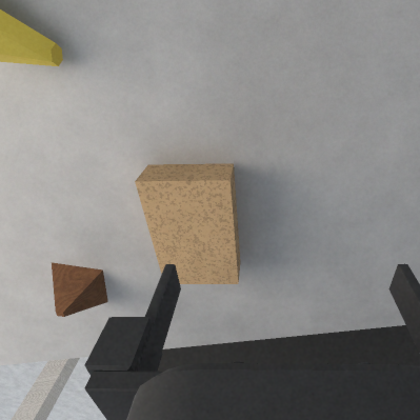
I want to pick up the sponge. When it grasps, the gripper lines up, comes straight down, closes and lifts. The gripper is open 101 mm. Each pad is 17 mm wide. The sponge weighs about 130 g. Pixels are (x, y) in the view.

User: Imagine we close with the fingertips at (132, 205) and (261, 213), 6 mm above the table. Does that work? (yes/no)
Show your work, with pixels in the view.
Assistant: Way in: clear.
The fingers overlap it by 21 mm from their tips.
Width at the pads: 64 mm
Once gripped, the pads press on it about 5° from head-on.
Weight: about 130 g
Center of mass: (196, 228), 13 mm horizontally from the middle of where it's gripped
The pads can hold that.
Answer: yes
